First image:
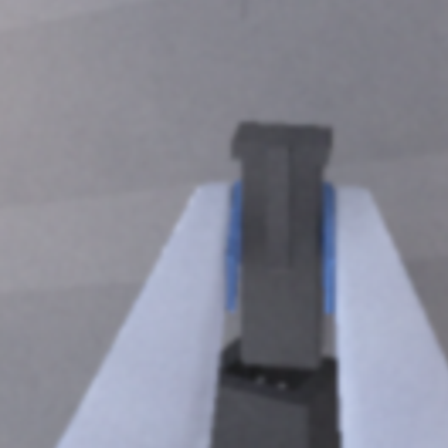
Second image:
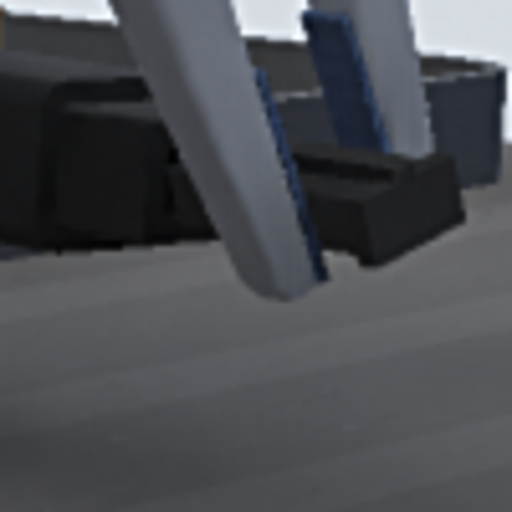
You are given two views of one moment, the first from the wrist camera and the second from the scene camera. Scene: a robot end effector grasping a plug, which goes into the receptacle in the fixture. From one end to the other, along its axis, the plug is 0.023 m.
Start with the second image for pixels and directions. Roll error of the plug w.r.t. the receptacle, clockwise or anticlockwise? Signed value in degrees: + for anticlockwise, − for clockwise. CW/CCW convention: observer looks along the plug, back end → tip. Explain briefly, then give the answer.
Across its tip, its midline runs from (202, 149) to (215, 208)
Matched to the receptacle, that would run from (210, 147) to (207, 211)
So it's rolled about 19° anticlockwise
So: 19

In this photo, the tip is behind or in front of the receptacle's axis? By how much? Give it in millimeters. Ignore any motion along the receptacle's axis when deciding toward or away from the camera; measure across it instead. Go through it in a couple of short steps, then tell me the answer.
The second image: tip at (209, 179), receptacle at (205, 179)
The first image: tip at (282, 354), receptacle at (270, 369)
Let g be the gap along the axis, d the offset away from the second image's camera, and s the offset downward in the second image
s ≈ -0.1 mm
In the second image it looks 0.2 mm out along the axis: 0.7 g + 0.71 d = 0.2
In the first image it looks 1.3 mm across the axis (right is positive): -0.79 d + 0.62 s = 1.3
Solving: g = 2.0 mm, d = -1.7 mm
So: 1.7 mm in front

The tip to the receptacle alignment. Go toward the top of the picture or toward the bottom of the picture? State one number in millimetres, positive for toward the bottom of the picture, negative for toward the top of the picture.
0.1

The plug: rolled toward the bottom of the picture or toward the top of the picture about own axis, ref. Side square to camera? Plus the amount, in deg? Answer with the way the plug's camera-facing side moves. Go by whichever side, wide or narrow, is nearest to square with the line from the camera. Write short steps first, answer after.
Across its tip, its midline runs from (202, 149) to (215, 208)
Square to the camera, that would run from (214, 147) to (203, 210)
So it's rolled about 29° toward the bottom of the picture
So: 29° down
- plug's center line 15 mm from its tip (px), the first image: (282, 214)
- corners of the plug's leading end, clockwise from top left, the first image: (247, 338), (324, 345), (319, 371), (240, 364)
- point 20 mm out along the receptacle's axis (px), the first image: (262, 180)
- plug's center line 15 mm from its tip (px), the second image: (338, 199)
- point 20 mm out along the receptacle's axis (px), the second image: (388, 210)
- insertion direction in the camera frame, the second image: [-0.60, -0.20, 0.77]
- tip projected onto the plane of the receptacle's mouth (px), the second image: (190, 176)
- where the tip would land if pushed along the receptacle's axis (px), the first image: (283, 374)

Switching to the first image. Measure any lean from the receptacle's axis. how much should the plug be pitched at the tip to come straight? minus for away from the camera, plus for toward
+2°
